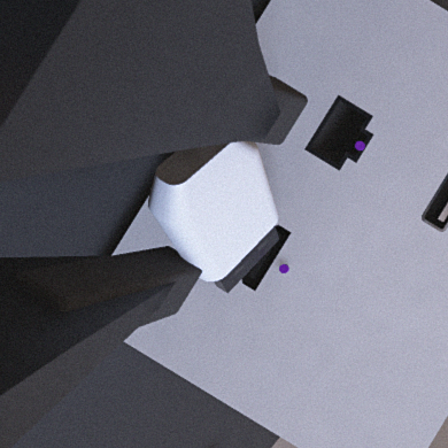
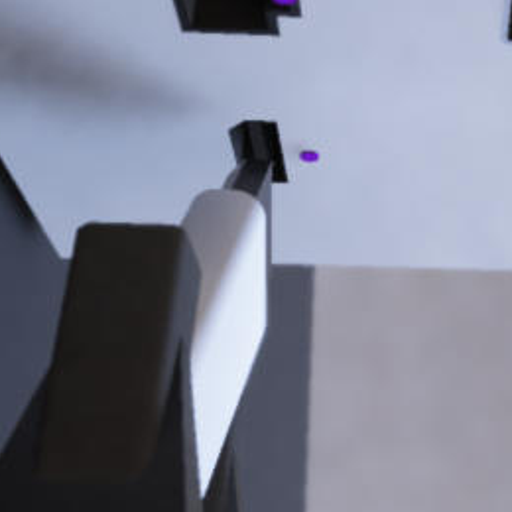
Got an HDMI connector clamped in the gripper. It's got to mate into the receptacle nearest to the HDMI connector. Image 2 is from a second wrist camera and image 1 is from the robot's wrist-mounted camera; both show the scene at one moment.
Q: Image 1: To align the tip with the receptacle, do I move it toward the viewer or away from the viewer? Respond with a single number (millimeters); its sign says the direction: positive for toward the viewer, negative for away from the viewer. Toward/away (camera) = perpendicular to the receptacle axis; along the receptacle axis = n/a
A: 0.0
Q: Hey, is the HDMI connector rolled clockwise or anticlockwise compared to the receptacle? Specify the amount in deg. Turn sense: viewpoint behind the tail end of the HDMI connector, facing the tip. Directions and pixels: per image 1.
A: 0.0°
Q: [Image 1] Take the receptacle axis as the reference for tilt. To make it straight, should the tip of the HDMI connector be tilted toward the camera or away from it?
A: The tip should be tilted 23.2° toward the camera.
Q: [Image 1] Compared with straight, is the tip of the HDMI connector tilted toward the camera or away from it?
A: The tip is tilted 23.2° away from the camera.
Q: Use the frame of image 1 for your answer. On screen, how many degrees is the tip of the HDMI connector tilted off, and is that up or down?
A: 26.1°, down
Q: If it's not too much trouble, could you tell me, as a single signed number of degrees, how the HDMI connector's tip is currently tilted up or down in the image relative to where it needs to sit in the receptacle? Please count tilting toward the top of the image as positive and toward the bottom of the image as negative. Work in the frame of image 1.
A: -26.1°
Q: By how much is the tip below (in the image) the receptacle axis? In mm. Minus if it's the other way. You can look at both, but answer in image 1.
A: 0.0
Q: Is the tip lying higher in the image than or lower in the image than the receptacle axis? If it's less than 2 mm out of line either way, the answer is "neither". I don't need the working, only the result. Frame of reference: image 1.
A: neither
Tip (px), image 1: (245, 260)
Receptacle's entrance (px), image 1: (262, 255)
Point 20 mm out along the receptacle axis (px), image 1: (209, 269)
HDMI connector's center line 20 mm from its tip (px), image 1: (223, 213)
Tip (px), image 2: (250, 216)
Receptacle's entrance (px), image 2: (258, 152)
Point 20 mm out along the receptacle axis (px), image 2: (236, 334)
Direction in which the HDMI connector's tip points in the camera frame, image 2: [0.02, -0.42, 0.91]
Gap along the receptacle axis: 7.4 mm
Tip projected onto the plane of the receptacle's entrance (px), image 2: (258, 152)
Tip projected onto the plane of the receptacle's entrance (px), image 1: (263, 255)
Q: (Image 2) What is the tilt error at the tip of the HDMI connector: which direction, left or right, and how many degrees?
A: Right, 9.2°
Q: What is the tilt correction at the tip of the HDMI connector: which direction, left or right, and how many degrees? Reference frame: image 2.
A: Left, 9.2°
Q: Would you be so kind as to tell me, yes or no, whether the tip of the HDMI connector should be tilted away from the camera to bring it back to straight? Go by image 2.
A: No
